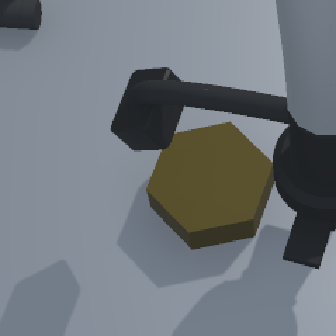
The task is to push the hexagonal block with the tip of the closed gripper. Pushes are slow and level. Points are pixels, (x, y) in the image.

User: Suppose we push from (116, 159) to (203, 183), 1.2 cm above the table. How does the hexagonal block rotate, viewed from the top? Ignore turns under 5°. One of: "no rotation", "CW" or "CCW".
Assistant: no rotation
